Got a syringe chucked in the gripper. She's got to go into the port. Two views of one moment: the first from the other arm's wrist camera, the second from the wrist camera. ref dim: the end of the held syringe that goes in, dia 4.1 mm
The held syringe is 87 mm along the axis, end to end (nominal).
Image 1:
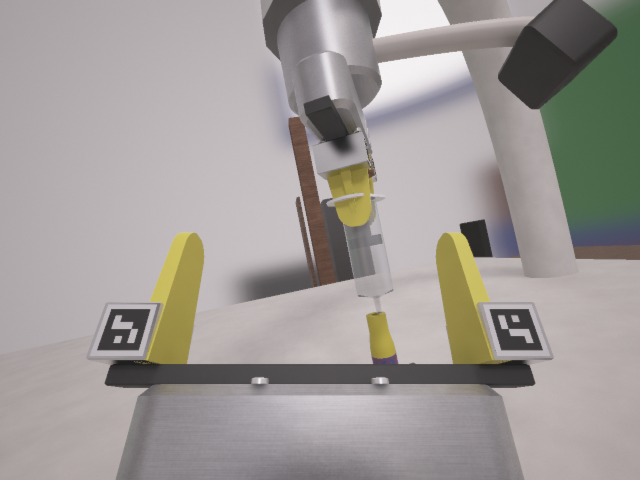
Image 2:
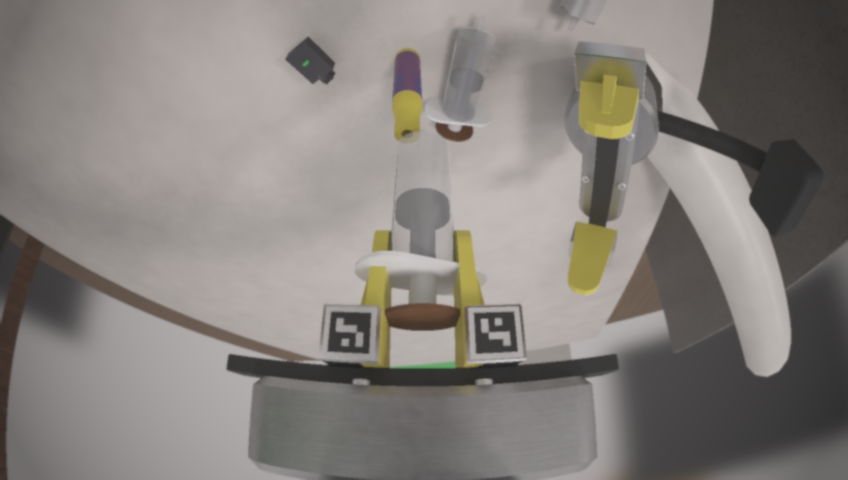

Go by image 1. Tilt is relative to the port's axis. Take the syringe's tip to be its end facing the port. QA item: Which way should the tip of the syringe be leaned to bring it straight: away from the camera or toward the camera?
The tip should be leaned 2° away from the camera.

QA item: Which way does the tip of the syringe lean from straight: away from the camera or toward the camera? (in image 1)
The tip leans 2° toward the camera.

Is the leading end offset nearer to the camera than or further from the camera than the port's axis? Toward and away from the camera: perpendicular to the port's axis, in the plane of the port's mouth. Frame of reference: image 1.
nearer
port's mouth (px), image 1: (375, 314)
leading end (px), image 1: (379, 312)
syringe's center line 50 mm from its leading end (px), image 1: (363, 233)
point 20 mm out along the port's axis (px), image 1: (369, 283)
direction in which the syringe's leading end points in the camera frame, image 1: [0.19, 0.98, -0.06]
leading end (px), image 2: (422, 131)
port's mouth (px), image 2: (407, 134)
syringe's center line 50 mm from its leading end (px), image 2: (422, 222)
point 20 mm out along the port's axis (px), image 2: (407, 164)
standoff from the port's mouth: 2.6 mm
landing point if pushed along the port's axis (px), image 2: (422, 128)
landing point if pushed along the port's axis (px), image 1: (380, 316)
